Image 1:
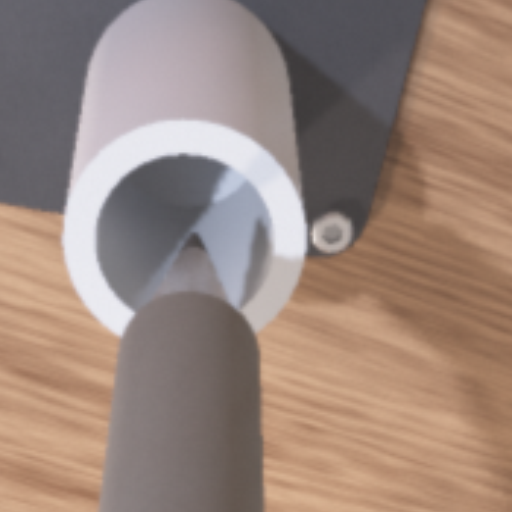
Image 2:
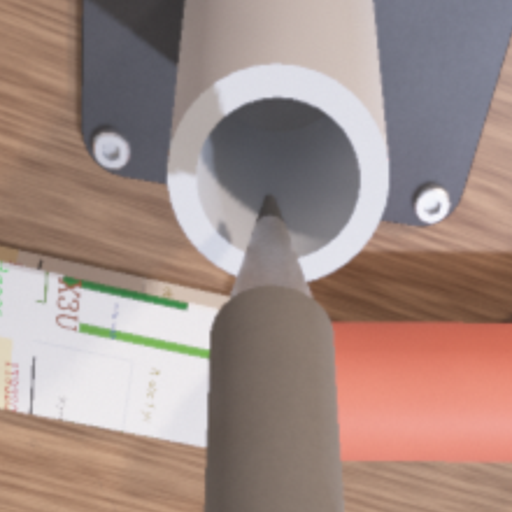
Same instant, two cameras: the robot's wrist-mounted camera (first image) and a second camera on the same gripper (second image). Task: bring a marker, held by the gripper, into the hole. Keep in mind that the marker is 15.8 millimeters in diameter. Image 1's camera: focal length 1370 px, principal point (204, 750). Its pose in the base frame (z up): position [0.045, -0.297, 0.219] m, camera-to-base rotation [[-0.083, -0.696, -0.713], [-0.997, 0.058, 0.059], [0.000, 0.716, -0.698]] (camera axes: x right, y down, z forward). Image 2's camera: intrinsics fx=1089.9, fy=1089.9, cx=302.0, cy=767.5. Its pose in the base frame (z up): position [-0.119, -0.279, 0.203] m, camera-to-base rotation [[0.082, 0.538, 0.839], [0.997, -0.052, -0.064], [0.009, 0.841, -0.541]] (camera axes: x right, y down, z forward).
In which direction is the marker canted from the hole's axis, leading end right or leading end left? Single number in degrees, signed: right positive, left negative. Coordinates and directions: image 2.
-1
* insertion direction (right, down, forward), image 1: [0.00, -0.72, 0.70]
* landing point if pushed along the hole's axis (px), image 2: (269, 194)
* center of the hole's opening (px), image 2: (278, 183)
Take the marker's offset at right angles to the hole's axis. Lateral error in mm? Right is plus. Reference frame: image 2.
-1 mm
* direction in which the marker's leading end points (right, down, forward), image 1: [0.01, -0.70, 0.72]
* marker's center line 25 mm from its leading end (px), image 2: (271, 312)
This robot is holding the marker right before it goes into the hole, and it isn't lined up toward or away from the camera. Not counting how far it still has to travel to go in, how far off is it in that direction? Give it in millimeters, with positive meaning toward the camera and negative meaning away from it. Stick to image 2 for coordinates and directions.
-1 mm
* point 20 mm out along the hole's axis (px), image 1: (183, 323)
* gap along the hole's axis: 1 mm
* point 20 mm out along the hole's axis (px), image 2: (278, 268)
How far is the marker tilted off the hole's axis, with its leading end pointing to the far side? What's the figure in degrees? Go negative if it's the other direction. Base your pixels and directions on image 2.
-1
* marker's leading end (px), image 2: (269, 199)
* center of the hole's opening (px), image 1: (184, 244)
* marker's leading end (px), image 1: (194, 238)
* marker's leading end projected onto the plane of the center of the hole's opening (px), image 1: (194, 233)
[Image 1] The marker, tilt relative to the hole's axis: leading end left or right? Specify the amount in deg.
1° right
